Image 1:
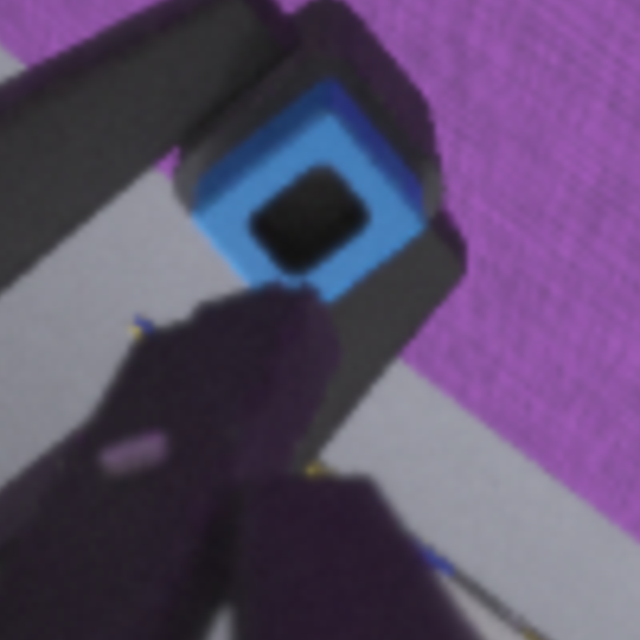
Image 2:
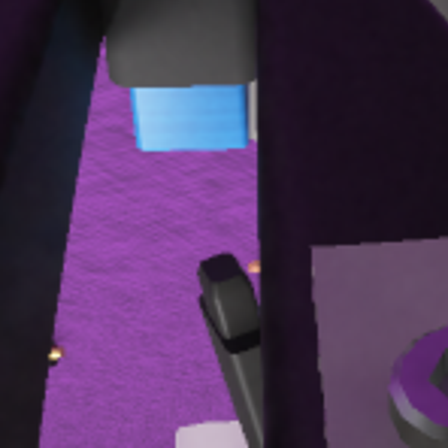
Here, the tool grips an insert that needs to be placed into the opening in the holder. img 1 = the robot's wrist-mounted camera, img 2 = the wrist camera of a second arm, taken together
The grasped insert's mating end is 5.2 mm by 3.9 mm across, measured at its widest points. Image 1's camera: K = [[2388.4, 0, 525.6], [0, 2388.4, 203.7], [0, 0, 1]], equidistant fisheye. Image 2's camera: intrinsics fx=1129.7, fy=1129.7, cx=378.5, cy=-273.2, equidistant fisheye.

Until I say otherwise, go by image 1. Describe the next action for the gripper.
Swing the insert's back end 7° to the right and 5° away from the viewer, pivoting on its tip. Turn it 20° anticlockwise, as seen from its back end. Move the insert 3 mm to the right and 1 mm toward the viewer. Then push it straight in.
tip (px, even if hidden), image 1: x=252, y=320
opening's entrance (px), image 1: x=309, y=221
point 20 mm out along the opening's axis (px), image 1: x=309, y=344
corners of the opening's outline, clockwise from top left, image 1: x=242, y=222, x=325, y=158, x=376, y=219, x=293, y=283
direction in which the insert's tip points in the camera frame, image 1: [0.02, -0.21, 0.98]
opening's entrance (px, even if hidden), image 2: x=195, y=118
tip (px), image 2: x=221, y=267
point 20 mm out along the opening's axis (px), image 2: x=215, y=299
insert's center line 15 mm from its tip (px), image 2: x=256, y=388
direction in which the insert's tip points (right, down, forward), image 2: [-0.15, -0.97, -0.19]
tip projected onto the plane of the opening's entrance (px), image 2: x=207, y=136
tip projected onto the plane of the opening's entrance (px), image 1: x=257, y=237
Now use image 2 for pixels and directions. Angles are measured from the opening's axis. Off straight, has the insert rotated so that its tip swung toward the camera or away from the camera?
Away from the camera
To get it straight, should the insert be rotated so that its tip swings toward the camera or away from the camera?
Toward the camera
